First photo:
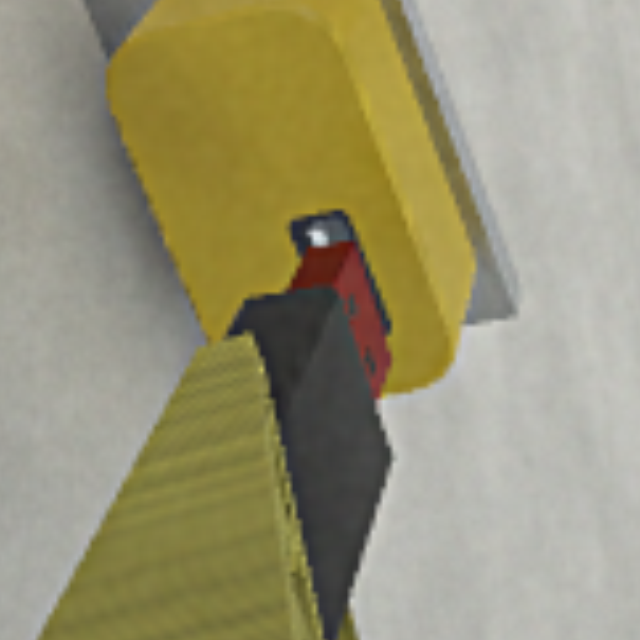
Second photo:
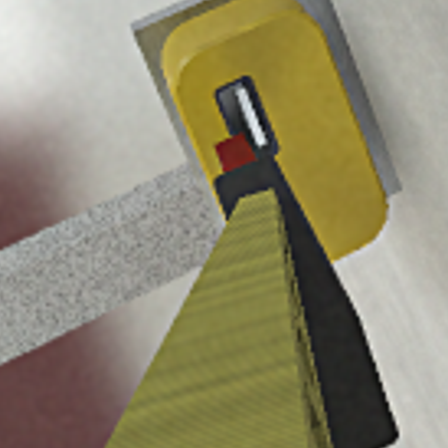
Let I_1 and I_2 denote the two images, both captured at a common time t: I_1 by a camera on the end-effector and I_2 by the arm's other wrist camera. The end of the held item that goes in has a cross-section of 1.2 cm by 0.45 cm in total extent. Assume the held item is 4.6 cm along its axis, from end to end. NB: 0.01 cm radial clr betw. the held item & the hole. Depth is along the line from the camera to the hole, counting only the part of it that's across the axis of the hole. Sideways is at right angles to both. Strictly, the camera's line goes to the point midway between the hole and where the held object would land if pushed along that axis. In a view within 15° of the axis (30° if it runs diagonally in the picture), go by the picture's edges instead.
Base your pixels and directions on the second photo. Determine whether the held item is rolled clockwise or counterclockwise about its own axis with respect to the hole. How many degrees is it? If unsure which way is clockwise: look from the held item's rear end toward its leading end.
clockwise, 2°
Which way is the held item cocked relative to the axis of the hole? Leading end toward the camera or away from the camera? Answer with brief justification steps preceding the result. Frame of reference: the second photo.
If it were straight, the held item would be seen about 27° from end-on
It's seen about 30° from end-on
Its rear end leans 30 - 27 = 3° away from the camera, so its leading end points toward the camera
Answer: toward
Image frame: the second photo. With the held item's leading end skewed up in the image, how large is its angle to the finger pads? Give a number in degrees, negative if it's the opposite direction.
3
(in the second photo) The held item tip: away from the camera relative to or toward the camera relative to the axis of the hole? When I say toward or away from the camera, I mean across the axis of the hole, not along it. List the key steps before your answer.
The second photo: leading end at (241, 173), hole at (247, 121)
The first photo: leading end at (350, 303), hole at (340, 277)
Let g be the gap along the axis, d the offset away from the second photo's camera, and s the offset to the right in the second photo
s ≈ -4.1 mm
In the second photo it looks 5.8 mm out along the axis: 0.41 g + 0.91 d + 0.03 s = 5.8
In the first photo it looks 1.8 mm out along the axis: 0.56 g - 0.62 d + 0.55 s = 1.8
Solving: g = 9.6 mm, d = 2.2 mm
Answer: away
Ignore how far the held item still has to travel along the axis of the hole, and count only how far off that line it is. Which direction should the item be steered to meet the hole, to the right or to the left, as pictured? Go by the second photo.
It should be steered to the right.
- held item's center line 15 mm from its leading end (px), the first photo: (310, 400)
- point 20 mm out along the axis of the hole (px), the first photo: (291, 408)
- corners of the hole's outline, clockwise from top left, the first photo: (294, 226), (341, 215), (385, 328), (338, 337)
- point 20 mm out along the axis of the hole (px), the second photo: (277, 178)
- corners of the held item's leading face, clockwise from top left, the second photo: (212, 143), (242, 131), (268, 203), (239, 215)
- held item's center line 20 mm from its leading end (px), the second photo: (275, 250)
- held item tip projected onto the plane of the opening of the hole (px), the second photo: (228, 147)
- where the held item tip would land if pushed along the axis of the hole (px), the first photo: (370, 247)
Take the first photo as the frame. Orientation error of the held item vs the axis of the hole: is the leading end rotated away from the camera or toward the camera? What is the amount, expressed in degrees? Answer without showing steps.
away, 3°
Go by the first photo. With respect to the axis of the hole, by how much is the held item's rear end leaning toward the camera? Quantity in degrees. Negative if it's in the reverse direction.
3
